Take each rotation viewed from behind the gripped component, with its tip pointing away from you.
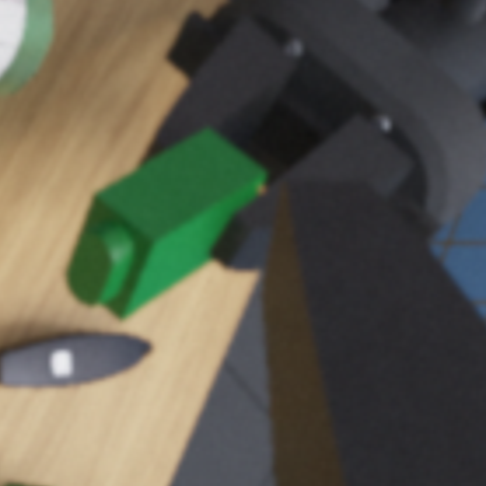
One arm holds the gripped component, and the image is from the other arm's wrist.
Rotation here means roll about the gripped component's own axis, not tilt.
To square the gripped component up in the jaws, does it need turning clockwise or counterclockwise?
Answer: Counterclockwise
